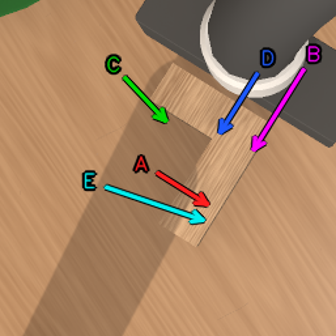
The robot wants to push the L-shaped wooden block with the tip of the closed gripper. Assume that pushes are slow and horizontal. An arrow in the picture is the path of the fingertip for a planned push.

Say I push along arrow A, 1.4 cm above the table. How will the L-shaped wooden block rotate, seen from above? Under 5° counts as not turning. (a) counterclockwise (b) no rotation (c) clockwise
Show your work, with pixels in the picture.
The push goes from (157, 173) to (206, 204).
In the picture, it goes mostly right.
The center of mass is at (208, 150).
The push's line passes below the center of mass.
Pushing right, below the center of mass, turns it counterclockwise.
Answer: a
